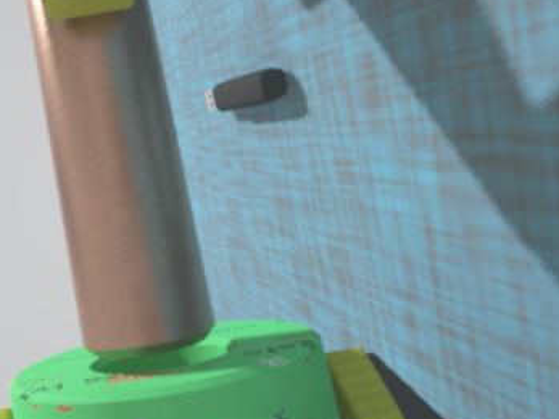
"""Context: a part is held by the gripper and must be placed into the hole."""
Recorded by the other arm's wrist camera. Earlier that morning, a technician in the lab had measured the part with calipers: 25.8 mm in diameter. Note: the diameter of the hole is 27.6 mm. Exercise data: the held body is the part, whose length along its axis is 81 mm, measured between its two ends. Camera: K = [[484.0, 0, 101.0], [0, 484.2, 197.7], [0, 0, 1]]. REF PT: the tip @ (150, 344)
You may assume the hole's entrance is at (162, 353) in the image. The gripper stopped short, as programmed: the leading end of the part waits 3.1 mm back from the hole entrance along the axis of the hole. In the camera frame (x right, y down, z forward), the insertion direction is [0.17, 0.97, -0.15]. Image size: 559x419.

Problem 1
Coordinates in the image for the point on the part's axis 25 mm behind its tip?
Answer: (127, 217)
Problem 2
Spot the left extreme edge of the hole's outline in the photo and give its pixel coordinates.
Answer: (96, 364)
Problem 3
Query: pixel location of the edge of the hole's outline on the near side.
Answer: (165, 367)
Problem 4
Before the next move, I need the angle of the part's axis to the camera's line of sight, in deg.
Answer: 81
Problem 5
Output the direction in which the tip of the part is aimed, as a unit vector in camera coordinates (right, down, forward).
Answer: [0.17, 0.97, -0.15]
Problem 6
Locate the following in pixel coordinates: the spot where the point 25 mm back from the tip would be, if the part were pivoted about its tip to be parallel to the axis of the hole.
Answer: (127, 217)
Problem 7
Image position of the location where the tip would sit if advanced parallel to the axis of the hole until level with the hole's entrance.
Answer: (153, 361)
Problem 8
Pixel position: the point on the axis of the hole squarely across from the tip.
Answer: (159, 338)
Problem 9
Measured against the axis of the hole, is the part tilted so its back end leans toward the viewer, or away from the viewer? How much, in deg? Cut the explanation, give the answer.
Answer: 0 degrees
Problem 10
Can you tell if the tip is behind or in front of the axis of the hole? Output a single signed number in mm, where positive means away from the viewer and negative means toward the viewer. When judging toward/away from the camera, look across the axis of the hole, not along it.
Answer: -6.2
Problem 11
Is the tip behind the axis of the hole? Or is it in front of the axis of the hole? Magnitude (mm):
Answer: 6.2 mm in front
